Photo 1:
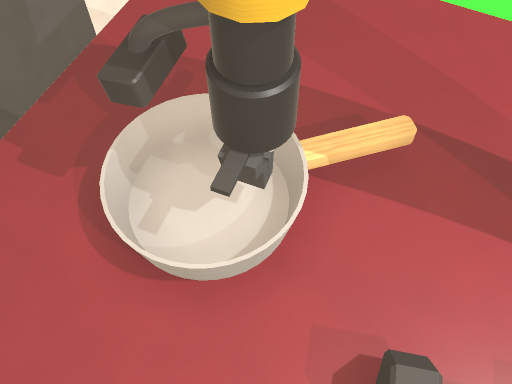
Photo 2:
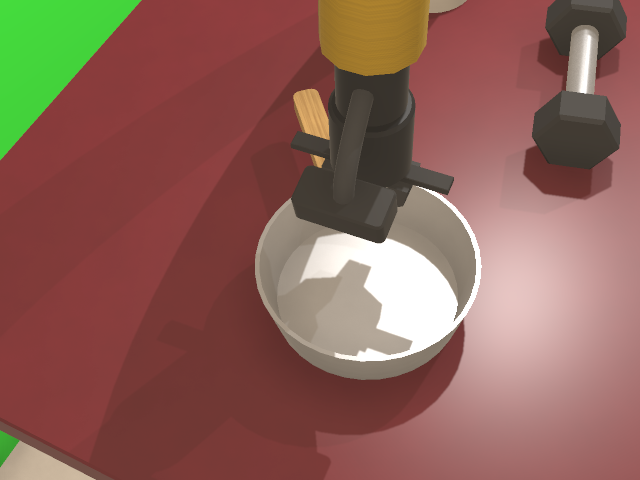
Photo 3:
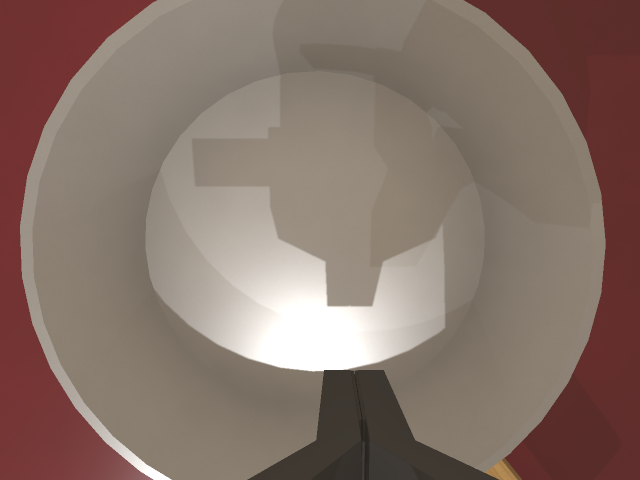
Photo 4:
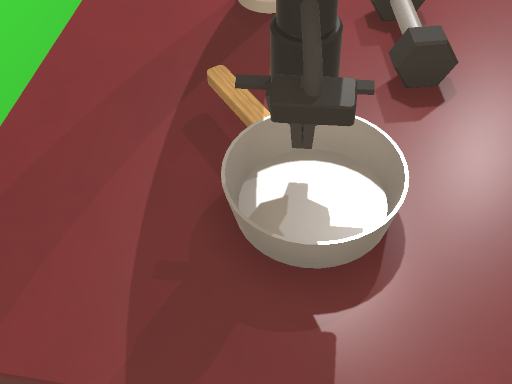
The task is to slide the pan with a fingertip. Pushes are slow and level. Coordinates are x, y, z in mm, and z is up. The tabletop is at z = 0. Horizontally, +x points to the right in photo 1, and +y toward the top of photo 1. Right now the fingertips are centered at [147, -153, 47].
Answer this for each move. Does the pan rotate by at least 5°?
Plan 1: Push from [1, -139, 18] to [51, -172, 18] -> Yes
